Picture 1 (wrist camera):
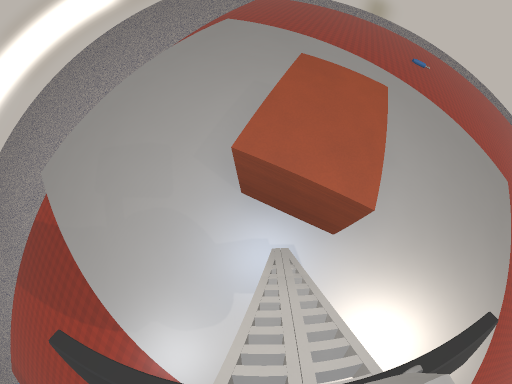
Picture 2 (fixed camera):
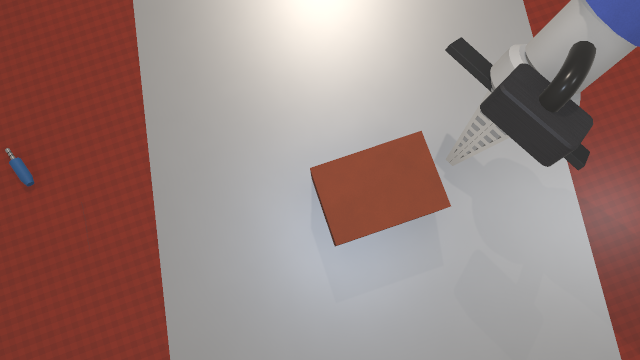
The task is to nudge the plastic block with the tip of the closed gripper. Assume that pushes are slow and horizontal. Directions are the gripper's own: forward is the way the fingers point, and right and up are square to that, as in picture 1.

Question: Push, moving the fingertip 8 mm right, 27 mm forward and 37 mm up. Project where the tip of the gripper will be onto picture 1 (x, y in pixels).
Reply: [292, 173]

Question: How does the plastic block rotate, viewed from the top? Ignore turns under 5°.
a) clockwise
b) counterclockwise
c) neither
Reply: a
